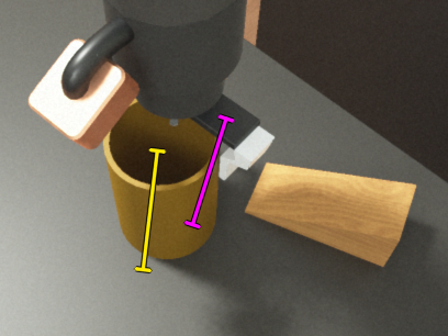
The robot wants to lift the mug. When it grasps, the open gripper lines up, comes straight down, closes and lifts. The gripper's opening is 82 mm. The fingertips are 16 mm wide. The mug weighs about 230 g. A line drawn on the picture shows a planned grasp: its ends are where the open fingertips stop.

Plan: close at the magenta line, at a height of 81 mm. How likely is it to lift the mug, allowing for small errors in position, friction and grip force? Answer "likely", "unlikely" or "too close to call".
unlikely
